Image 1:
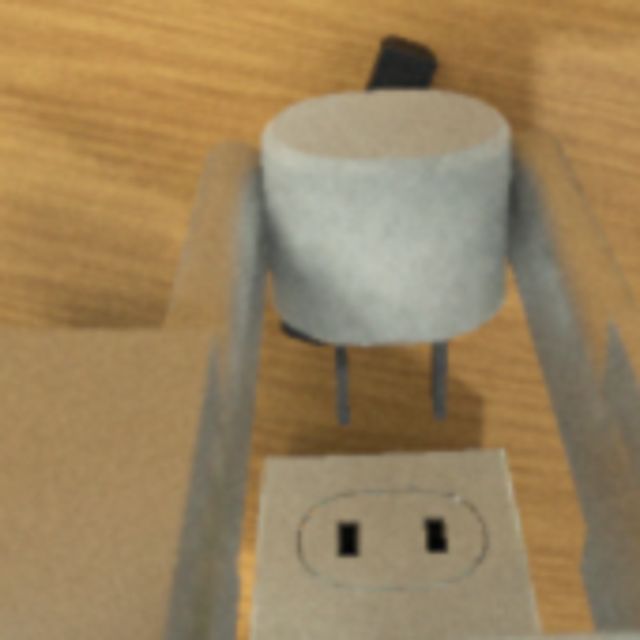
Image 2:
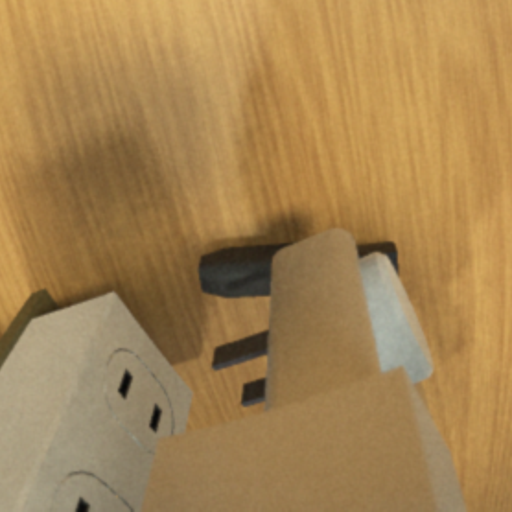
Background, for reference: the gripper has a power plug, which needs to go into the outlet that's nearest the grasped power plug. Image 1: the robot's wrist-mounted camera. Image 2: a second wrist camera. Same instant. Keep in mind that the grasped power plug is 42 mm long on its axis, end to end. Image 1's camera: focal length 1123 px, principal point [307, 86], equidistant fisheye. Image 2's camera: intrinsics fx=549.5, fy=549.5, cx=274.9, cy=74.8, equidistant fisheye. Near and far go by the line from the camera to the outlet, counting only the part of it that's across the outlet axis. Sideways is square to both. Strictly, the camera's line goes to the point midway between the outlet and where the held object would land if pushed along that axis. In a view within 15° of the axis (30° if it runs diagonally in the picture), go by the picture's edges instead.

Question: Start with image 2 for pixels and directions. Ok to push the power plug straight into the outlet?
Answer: Yes. It's lined up and straight, so guide it straight in.
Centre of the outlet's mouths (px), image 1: [392, 537]
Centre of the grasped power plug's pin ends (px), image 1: [391, 410]
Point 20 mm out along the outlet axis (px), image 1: [391, 430]
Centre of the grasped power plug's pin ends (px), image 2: [228, 378]
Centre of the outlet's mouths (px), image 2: [140, 401]
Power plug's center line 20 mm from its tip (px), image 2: [312, 350]
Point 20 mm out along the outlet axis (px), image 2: [214, 382]
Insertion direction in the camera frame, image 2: [-0.89, 0.43, 0.13]
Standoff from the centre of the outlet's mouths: 23 mm
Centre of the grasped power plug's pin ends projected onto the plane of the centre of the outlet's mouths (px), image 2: [140, 401]
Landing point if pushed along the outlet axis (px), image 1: [391, 537]
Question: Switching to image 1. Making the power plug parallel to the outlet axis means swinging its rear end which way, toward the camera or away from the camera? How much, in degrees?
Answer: 0°
